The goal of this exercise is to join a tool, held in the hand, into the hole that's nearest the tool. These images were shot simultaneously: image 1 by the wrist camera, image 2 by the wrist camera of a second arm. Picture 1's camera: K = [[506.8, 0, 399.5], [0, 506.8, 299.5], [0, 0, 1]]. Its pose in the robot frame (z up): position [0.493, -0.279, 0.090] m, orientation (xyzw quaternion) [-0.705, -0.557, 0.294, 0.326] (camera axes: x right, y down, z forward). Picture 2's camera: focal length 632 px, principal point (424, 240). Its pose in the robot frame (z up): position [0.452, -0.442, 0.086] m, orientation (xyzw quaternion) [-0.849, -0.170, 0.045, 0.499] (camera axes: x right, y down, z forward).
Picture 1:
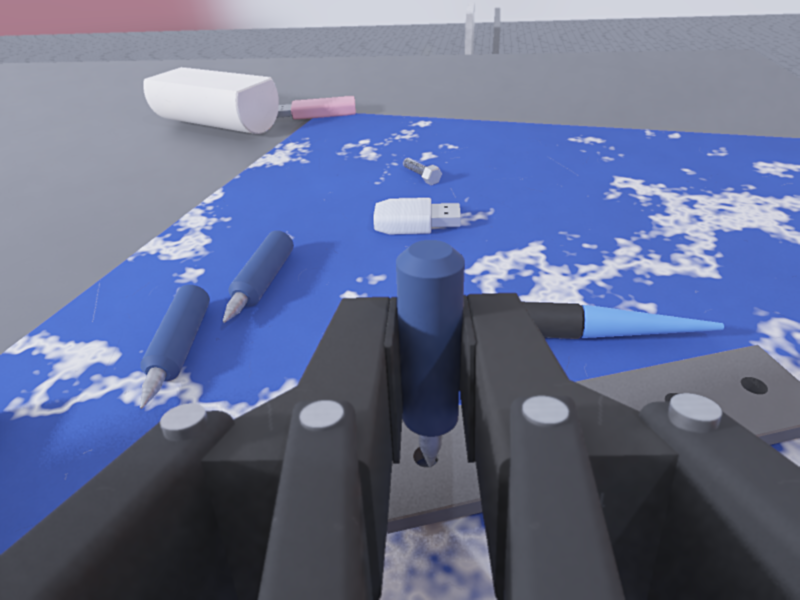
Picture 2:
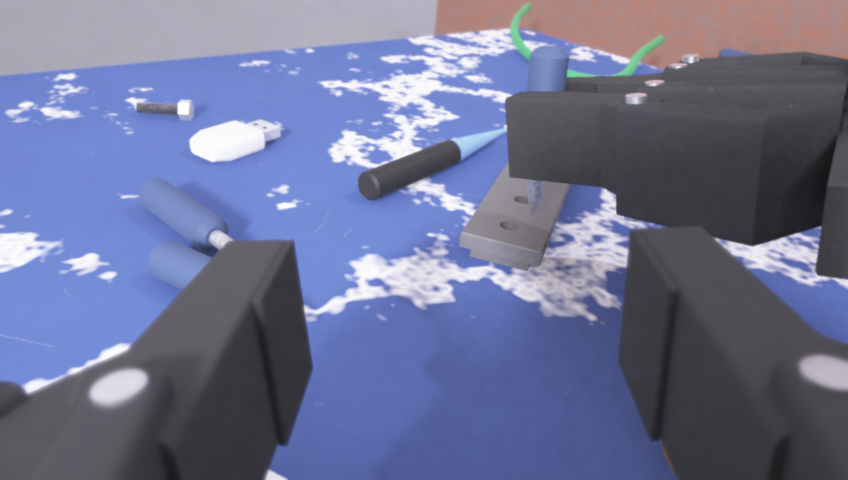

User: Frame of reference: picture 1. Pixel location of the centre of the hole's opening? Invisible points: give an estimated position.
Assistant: (426, 456)
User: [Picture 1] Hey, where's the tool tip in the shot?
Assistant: (430, 466)
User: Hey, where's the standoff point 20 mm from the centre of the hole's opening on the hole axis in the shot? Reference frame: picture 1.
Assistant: (424, 396)
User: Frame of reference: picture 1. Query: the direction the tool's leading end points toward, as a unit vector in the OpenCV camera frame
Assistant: [0.03, 0.84, 0.54]
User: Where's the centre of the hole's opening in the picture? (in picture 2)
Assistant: (509, 225)
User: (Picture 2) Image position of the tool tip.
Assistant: (532, 214)
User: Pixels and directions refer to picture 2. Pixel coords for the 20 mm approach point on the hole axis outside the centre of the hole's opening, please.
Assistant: (519, 167)
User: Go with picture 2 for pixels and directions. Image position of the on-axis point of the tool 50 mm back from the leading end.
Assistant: (550, 48)
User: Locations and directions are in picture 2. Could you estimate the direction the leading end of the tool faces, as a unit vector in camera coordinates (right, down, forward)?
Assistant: [-0.02, 0.90, 0.44]
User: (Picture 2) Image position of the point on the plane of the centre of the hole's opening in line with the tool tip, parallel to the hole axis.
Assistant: (529, 231)
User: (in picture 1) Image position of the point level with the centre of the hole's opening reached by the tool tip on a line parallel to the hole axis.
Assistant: (430, 482)
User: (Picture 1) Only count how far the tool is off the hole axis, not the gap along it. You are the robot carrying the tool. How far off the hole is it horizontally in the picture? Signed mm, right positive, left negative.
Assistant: +0.9 mm
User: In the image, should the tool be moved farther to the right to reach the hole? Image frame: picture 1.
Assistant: No
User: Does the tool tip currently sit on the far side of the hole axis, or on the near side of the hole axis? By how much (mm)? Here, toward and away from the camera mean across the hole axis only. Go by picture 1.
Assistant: near side, 6.6 mm
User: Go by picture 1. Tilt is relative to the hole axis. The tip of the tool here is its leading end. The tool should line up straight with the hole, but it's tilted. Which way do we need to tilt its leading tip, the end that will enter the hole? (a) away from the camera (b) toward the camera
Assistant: a
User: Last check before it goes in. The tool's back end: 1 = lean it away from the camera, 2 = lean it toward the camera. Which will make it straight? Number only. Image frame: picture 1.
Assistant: 2
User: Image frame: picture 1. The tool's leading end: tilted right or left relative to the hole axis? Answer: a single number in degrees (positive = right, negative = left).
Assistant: -1
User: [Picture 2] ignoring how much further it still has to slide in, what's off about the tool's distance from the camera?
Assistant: it's too close
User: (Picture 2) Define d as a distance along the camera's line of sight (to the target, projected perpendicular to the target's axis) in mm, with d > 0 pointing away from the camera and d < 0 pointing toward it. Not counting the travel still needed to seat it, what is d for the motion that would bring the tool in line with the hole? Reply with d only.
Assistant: 1.5
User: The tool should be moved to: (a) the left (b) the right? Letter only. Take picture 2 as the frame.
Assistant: a
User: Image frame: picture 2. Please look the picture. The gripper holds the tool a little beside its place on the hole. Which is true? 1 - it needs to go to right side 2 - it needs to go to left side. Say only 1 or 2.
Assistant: 2
